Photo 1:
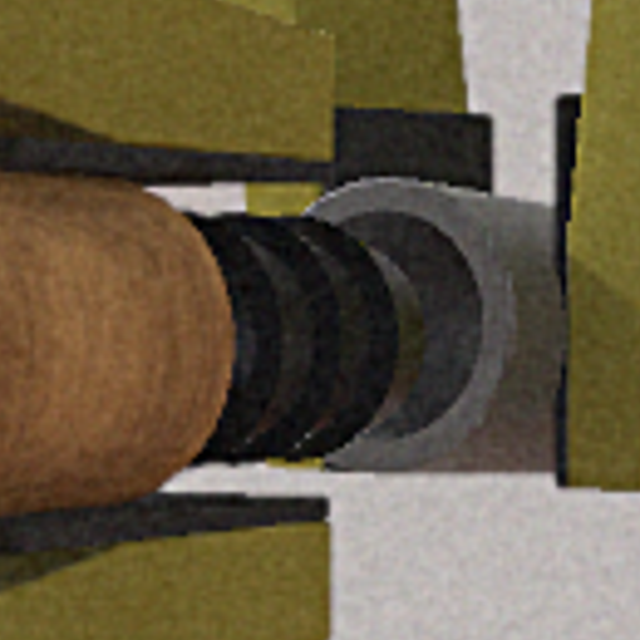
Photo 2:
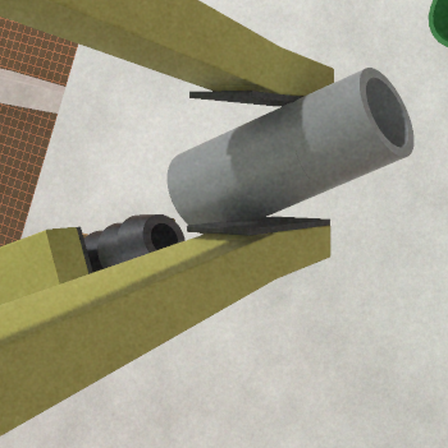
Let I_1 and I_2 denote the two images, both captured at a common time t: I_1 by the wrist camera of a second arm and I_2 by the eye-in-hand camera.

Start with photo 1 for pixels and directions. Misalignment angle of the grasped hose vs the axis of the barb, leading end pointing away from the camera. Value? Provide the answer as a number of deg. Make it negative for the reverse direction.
-2.2
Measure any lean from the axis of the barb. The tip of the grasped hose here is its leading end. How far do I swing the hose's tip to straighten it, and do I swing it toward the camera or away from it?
2.2°, away from the camera
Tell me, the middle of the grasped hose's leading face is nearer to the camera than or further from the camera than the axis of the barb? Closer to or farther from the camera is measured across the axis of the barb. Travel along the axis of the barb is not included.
Further
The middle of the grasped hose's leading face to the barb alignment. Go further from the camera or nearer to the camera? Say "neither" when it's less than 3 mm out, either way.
Nearer
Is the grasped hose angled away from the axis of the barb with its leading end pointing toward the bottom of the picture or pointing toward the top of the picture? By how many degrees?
Up, 3.0 degrees
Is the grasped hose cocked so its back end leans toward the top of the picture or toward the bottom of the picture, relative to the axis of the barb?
Down
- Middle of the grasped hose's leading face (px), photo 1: [379, 325]
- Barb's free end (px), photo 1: [343, 337]
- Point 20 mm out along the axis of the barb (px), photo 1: [537, 334]
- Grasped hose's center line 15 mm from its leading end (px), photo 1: [508, 336]
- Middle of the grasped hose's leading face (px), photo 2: [201, 194]
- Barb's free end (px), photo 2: [164, 239]
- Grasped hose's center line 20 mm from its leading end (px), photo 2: [289, 155]
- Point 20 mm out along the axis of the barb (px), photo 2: [247, 206]
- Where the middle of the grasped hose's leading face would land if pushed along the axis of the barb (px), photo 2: [155, 213]
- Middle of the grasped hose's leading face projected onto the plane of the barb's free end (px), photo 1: [260, 326]
